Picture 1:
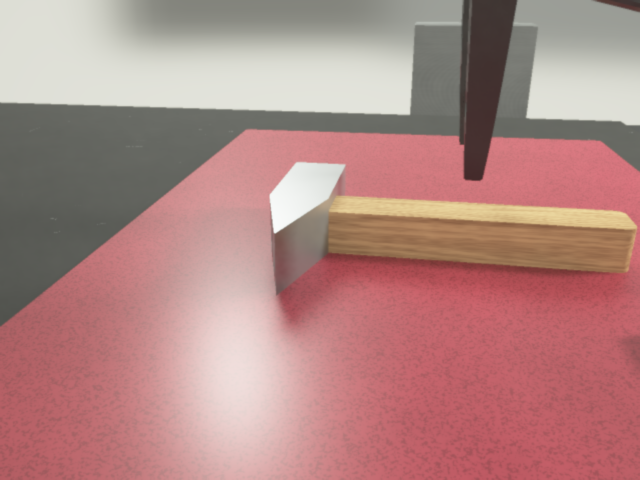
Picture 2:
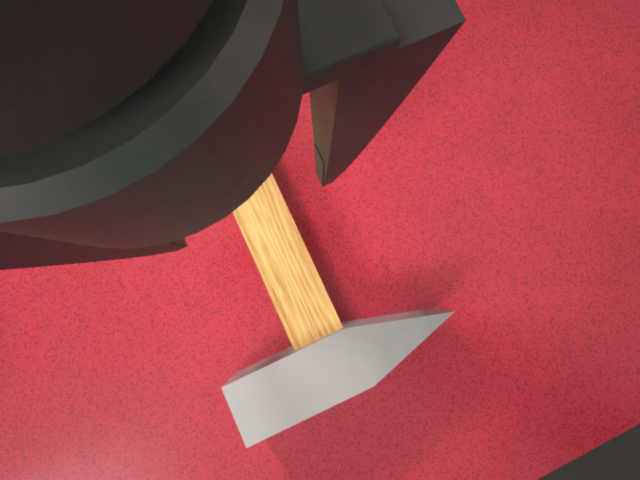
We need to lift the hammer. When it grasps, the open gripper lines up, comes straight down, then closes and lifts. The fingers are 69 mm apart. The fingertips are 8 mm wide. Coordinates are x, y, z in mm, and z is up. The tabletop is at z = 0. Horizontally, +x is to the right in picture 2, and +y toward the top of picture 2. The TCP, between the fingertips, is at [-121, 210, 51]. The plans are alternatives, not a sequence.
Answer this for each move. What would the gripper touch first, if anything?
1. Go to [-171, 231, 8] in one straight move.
The hammer
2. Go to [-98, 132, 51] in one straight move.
Nothing
